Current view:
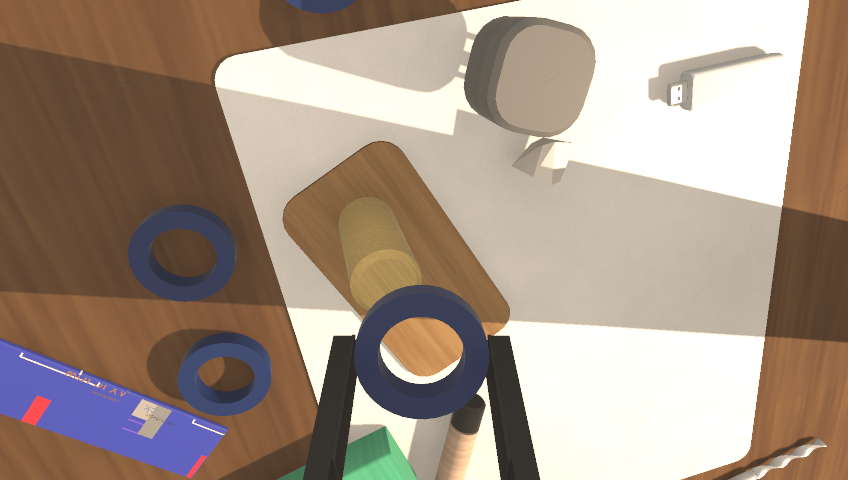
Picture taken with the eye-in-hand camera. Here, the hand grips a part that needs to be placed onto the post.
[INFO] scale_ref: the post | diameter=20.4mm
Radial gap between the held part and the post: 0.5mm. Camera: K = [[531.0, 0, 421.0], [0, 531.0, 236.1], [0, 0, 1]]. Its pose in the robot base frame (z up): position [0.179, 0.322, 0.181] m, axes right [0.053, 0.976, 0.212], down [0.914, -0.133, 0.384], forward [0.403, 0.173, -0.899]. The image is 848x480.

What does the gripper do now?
Swing the part's rear end 9° right and 14° to the far side, pivoting on its leading end. Move the part 3 mm left and 10 mm to the near side. Then guide it straight on.
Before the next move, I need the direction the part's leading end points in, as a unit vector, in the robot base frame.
[0.19, 0.20, -0.96]
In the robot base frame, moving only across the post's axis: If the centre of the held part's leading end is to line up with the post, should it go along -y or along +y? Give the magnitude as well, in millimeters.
5 mm -y
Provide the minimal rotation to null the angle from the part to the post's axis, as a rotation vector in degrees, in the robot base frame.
[-11, 11, 0]
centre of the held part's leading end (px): [421, 345]
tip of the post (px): [387, 285]
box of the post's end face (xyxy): [357, 258, 416, 311]
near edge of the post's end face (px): [378, 260]
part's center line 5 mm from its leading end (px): [421, 354]
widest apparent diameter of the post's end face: 59 px
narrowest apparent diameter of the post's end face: 51 px
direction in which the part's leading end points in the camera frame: [0.00, -0.22, 0.98]
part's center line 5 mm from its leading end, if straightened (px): [425, 357]
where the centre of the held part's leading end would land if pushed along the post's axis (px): [408, 311]
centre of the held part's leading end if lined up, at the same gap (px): [398, 318]
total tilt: 16°
